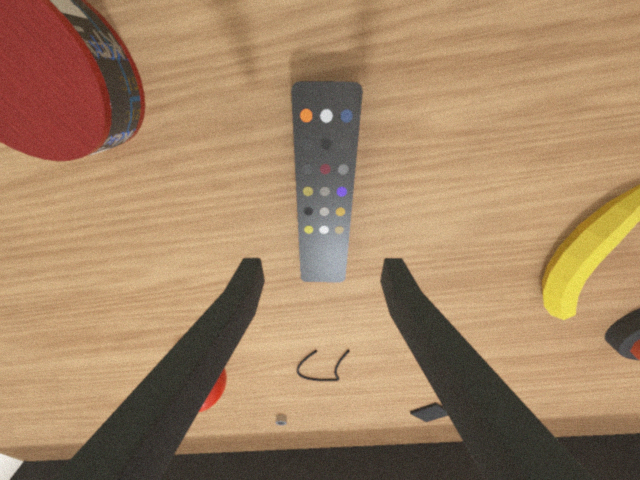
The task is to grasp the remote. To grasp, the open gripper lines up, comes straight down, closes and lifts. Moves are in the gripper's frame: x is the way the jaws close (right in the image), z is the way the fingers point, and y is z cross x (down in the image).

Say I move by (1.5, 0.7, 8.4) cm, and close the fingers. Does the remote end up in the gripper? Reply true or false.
false

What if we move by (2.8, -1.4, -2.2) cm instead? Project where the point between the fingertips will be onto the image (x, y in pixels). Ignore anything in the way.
(400, 282)
